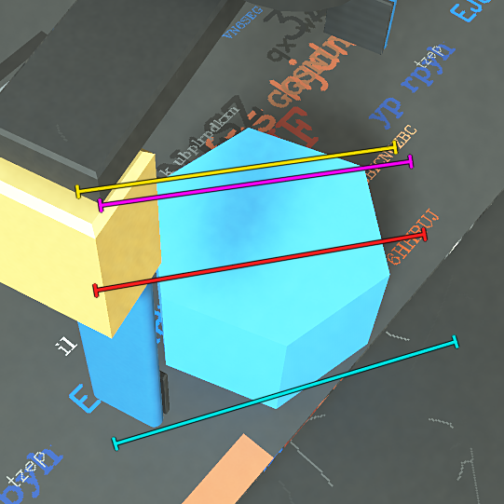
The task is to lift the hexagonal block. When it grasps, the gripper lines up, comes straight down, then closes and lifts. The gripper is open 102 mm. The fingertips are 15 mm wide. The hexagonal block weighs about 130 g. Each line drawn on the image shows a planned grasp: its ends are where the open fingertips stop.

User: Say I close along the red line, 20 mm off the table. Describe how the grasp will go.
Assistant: It's held firmly, and lifts cleanly.
